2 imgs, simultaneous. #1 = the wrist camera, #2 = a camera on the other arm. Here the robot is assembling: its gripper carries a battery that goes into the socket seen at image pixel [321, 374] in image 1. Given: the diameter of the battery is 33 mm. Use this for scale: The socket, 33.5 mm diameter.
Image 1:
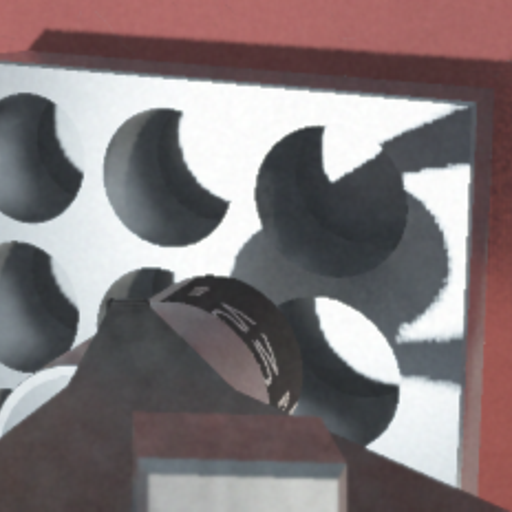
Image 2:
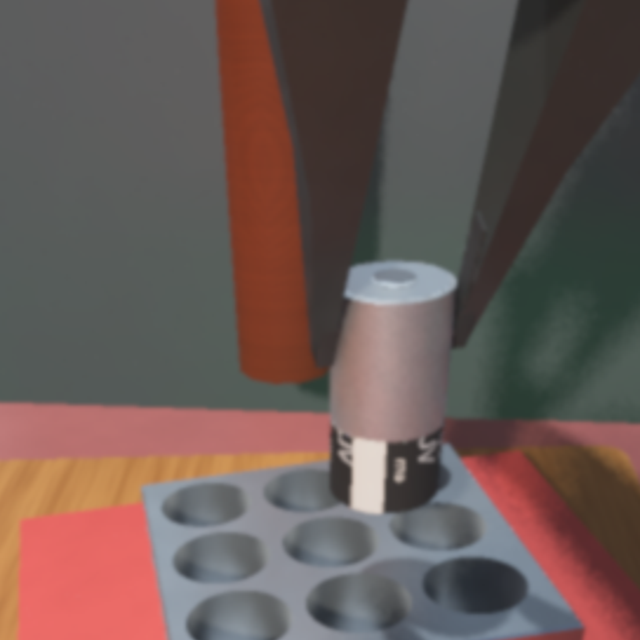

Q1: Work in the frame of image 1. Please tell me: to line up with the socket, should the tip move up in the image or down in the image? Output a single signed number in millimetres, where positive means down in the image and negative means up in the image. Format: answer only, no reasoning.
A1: +11

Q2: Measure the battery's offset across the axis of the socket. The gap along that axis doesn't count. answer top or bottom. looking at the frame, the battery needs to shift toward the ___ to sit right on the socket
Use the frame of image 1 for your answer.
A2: bottom

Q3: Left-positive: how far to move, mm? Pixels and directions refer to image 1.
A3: -12 mm

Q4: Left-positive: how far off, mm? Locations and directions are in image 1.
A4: 12 mm

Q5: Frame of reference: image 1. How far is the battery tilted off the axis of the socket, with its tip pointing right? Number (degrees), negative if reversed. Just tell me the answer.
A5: -1
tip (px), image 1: [219, 358]
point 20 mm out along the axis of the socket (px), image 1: [296, 406]
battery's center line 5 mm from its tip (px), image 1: [211, 365]
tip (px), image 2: [383, 487]
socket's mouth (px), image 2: [358, 601]
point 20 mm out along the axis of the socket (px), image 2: [358, 547]
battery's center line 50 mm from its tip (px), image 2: [391, 322]
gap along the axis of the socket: 32 mm
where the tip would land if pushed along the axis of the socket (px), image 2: [381, 576]
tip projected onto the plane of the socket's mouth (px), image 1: [268, 313]

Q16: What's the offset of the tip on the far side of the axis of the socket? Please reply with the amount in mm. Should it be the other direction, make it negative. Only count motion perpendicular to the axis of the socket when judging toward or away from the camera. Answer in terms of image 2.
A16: +15
